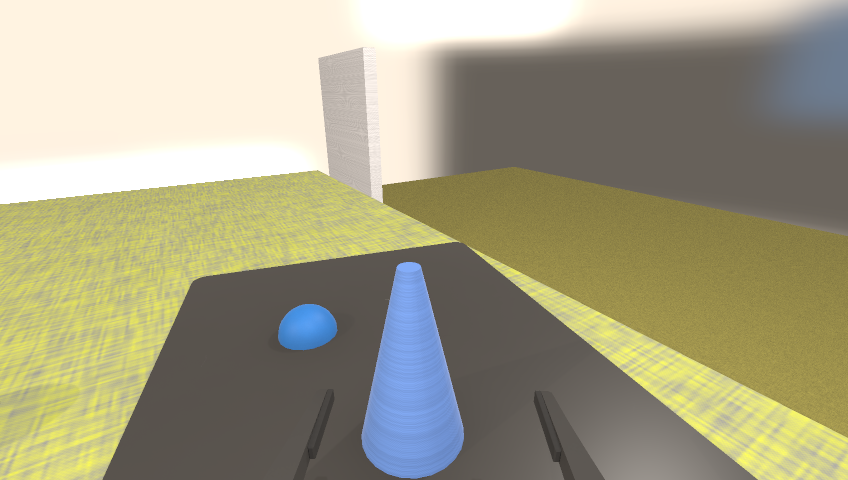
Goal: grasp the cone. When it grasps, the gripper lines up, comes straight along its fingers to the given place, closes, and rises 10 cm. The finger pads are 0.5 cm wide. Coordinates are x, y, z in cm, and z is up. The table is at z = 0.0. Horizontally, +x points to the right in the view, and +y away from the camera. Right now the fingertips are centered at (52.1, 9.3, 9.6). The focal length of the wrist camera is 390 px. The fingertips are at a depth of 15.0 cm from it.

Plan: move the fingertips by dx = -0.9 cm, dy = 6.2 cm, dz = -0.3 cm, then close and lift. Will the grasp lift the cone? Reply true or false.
false
